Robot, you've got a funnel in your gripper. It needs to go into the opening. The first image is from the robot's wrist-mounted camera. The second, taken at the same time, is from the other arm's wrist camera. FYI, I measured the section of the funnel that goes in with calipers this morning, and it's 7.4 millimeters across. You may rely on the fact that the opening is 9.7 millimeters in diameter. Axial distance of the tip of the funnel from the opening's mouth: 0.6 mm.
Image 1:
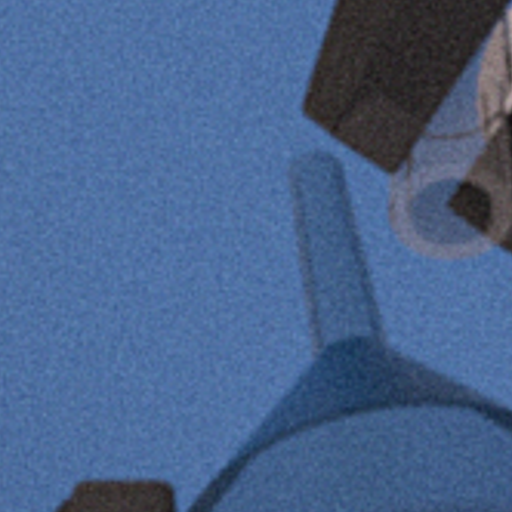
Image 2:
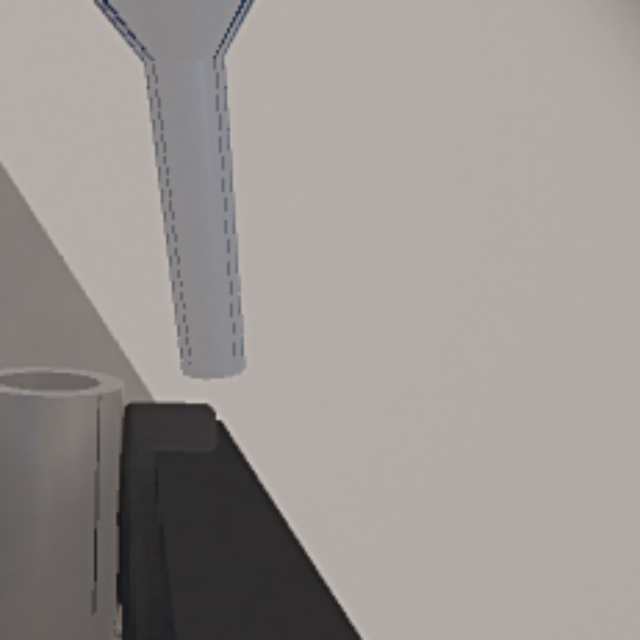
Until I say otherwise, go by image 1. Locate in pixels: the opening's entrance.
[451, 212]
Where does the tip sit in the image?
[315, 171]
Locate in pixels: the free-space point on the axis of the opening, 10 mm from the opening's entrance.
[454, 273]
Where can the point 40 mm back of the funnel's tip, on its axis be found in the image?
[369, 448]
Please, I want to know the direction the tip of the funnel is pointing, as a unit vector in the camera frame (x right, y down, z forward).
[-0.15, -0.61, 0.78]
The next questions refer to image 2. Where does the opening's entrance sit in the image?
[47, 381]
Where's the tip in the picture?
[213, 370]
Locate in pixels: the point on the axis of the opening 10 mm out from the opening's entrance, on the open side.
[50, 271]
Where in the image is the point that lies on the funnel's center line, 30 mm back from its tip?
[183, 53]
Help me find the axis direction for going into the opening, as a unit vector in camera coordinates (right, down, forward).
[-0.02, 1.00, 0.00]
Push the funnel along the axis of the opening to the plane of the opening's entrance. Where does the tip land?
[213, 376]
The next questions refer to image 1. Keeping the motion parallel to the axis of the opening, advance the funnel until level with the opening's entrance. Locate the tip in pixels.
[315, 168]
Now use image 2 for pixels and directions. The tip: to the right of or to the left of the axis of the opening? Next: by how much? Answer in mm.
Right, 15 mm
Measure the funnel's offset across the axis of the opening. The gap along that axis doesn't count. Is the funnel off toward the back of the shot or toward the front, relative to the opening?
Toward the back
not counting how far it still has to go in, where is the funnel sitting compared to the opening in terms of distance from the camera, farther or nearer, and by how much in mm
farther, 6 mm
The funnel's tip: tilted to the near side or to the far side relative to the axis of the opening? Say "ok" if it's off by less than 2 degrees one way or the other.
Far side
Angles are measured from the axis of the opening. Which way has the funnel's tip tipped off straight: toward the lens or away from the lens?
Away from the lens, by 6°.
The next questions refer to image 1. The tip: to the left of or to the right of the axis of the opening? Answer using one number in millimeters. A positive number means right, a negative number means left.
-15
